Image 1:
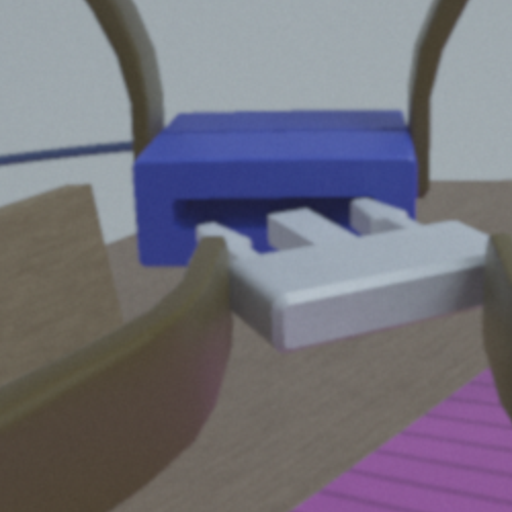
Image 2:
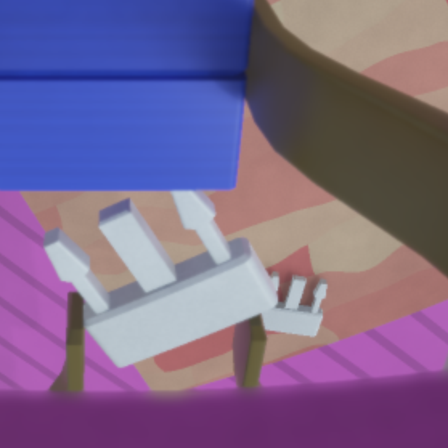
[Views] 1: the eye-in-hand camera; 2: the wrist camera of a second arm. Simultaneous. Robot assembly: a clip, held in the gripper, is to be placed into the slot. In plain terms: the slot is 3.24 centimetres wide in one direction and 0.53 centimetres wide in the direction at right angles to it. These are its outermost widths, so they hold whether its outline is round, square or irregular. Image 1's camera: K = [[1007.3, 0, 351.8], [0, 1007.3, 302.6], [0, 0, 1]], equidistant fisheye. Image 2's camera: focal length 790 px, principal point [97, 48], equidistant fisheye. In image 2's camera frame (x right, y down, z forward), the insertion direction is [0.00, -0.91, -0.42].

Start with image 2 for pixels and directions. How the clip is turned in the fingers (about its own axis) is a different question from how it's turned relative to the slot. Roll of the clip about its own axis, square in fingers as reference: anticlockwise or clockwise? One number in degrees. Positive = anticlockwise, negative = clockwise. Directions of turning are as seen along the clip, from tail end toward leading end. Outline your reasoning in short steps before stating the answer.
Across its leading end, its midline runs from [43, 240] to [185, 177]
Square in the fingers, that would run from [43, 240] to [185, 177]
So it's rolled about 0°
Answer: 0

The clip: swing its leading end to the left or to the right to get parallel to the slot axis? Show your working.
Leading end at [113, 210]
30 mm back along its center line: [186, 315]
If it were straight, that would be at [111, 330]
The difference has a component of 74.1 px to the right
At about 5.09 px/mm, that's 74.1 / 5.09 = 14.6 mm
Its tail end leans asin(14.6 / 30) = 29° that way, so its leading end points to the left
Answer: Right

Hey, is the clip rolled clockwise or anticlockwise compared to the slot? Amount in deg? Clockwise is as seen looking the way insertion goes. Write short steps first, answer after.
Across its leading end, its midline runs from [43, 240] to [185, 177]
Matched to the slot, that would run from [43, 240] to [185, 177]
So it's rolled about 0°
Answer: 0°

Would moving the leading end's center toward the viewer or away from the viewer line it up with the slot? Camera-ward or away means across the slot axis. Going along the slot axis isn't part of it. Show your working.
Image 2: leading end at [113, 210], slot at [97, 162]
Image 1: leading end at [286, 225], slot at [273, 213]
Let g be the gap along the axis, d the offset away from image 2's camera, and s the offset to the right in image 2
s ≈ 2.7 mm
In image 2 it looks 8.5 mm out along the axis: 0.84 g - 0.55 d + 0.01 s = 8.5
In image 1 it looks 1.3 mm out along the axis: 0.29 g + 0.91 d - 0.28 s = 1.3
Solving: g = 9.6 mm, d = -0.8 mm
Answer: Away
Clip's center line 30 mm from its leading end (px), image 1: [390, 288]
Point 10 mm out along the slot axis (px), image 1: [268, 232]
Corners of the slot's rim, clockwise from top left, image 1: [171, 198], [376, 196], [376, 228], [173, 230]
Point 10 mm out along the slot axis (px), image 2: [97, 209]
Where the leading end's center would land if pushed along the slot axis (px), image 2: [113, 165]
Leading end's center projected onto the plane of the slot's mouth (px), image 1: [290, 207]

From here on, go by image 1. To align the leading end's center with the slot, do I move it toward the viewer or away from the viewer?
Away

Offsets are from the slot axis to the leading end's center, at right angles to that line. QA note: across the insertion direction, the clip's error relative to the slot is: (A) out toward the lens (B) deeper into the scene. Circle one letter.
A
